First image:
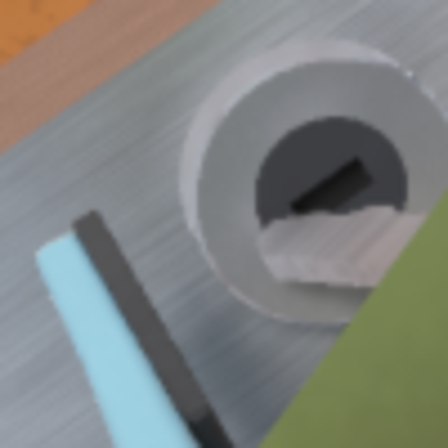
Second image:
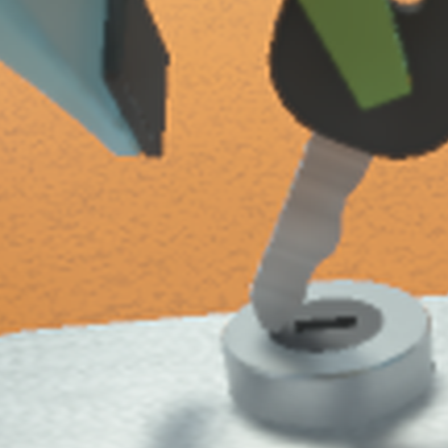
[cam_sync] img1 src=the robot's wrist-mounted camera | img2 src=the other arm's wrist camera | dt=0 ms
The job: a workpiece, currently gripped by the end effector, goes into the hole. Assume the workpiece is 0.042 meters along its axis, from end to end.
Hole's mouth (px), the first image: (331,192)
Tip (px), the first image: (273,239)
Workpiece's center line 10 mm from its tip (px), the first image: (347,243)
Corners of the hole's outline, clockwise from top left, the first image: (288,203), (357,155), (375,181), (306,229)
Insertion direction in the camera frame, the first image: [-0.25, -0.24, 0.94]
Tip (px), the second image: (269,325)
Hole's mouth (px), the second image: (326,324)
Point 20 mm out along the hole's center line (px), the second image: (305,142)
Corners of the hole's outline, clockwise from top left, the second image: (295,321), (356,316), (357,327), (294,332)
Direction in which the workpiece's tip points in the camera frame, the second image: [-0.41, 0.77, 0.49]
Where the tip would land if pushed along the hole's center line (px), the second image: (270,330)
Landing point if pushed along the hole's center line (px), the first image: (271,237)

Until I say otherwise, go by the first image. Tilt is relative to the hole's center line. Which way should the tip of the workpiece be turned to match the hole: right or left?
Right

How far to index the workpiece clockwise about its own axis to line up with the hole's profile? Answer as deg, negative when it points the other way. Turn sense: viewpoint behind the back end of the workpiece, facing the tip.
-2

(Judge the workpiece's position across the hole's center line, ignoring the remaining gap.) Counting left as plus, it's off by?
4.8 mm

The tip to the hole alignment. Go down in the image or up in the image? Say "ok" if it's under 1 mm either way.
Up

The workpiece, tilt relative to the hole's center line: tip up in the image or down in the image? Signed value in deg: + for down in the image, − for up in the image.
12

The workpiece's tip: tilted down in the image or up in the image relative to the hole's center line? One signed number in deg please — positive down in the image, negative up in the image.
12

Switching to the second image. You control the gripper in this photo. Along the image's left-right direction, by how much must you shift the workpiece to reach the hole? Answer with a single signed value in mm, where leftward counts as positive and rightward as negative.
-5.8 mm

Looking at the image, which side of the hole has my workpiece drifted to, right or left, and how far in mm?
Left, 5.8 mm
